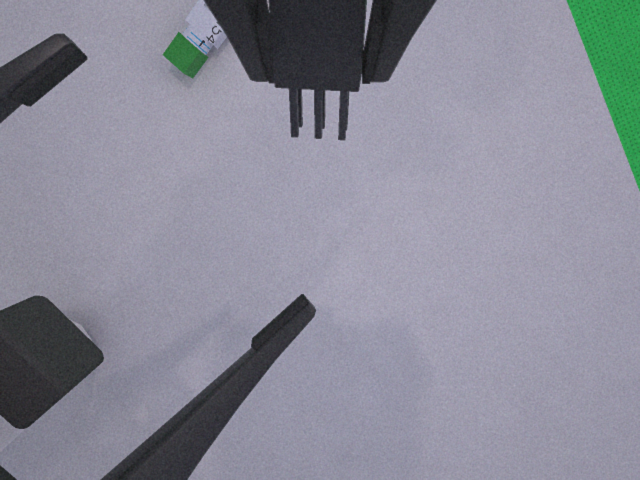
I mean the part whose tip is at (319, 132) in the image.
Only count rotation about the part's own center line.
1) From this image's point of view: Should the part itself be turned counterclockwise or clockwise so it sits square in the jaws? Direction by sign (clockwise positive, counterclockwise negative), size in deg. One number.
-7
